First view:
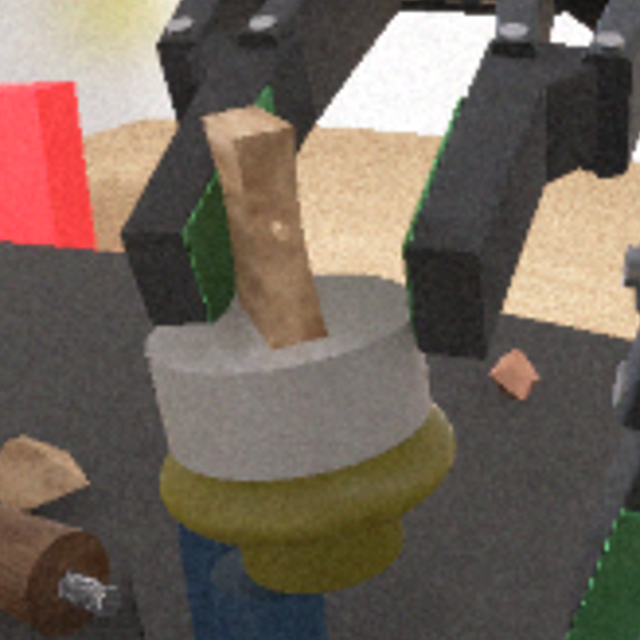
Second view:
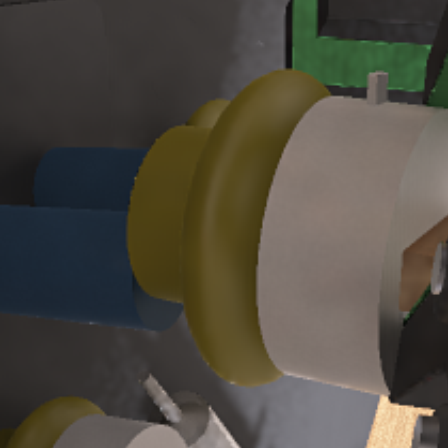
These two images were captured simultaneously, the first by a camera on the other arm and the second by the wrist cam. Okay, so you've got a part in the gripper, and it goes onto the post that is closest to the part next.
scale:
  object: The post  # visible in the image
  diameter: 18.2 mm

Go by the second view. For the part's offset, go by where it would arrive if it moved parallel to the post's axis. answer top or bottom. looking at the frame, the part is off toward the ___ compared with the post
top
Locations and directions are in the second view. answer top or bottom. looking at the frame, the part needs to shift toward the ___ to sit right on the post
bottom
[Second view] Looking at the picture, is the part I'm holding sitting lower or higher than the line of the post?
higher
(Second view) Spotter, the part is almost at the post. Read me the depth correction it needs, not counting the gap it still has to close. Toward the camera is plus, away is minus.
-2 mm
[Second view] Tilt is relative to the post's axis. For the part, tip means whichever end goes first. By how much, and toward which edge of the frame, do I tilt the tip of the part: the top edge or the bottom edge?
6° toward the bottom edge
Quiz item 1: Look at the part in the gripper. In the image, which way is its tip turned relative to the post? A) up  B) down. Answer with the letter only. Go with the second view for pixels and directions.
A
